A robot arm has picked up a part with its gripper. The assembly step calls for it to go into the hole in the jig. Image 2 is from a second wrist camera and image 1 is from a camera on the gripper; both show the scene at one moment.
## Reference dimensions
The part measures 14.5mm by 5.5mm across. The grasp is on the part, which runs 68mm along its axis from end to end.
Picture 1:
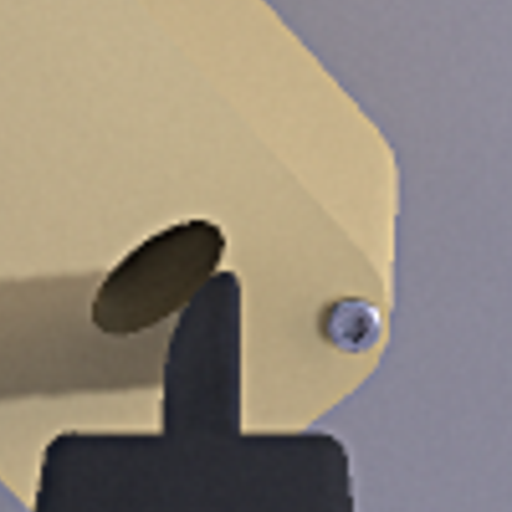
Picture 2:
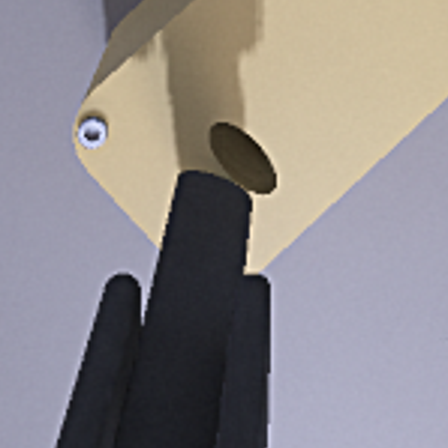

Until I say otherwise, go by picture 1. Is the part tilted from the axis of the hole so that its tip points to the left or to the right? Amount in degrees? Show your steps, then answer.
Tip at [202, 329]
10 mm back along its center line: [200, 374]
If it were straight, that would be at [190, 369]
The difference has a component of 11.4 px to the right
At about 10.53 px/mm, that's 11.4 / 10.53 = 1.1 mm
Its back end leans asin(1.1 / 10) = 6° that way, so its tip points to the left
Answer: Left, 6°
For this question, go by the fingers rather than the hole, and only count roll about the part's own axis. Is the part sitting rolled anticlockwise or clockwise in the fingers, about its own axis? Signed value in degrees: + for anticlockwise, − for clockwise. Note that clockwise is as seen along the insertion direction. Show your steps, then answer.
Across its tip, its midline runs from [184, 322] to [220, 336]
Square in the fingers, that would run from [182, 329] to [221, 329]
So it's rolled about 22° clockwise
Answer: -22
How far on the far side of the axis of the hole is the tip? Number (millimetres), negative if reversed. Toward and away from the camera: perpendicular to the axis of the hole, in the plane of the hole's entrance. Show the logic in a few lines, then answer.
Picture 1: tip at [202, 329], hole at [157, 278]
Picture 2: tip at [215, 187], hole at [242, 158]
Let g be the gap along the axis, d the offset away from picture 1's camera, and s the offset to the right in picture 1
s ≈ 5.9 mm
In picture 1 it looks 3.2 mm out along the axis: 0.37 g + 0.93 d - 0.04 s = 3.2
In picture 2 it looks 4.9 mm out along the axis: 0.38 g - 0.26 d + 0.89 s = 4.9
Solving: g = 1.3 mm, d = 3.2 mm
Answer: +3.2
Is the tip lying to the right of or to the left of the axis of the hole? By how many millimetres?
Right, 5.9 mm
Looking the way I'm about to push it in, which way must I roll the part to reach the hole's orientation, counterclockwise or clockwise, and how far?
Clockwise, 25°.
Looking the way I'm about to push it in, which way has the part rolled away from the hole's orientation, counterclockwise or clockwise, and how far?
Counterclockwise, 25°.
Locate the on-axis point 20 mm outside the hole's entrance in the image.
[128, 356]
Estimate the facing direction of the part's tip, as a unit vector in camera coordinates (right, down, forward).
[-0.02, -0.34, 0.94]
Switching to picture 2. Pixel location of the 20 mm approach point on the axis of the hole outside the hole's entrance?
[240, 208]
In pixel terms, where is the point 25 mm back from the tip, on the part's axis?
[200, 271]
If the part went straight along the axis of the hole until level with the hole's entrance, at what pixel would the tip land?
[215, 184]
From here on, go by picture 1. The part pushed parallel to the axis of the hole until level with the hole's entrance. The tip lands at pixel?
[203, 325]
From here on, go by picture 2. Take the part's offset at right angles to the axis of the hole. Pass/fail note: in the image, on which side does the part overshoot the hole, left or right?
Left
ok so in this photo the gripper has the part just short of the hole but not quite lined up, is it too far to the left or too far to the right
too far to the left
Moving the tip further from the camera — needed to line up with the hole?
No
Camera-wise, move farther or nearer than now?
Nearer
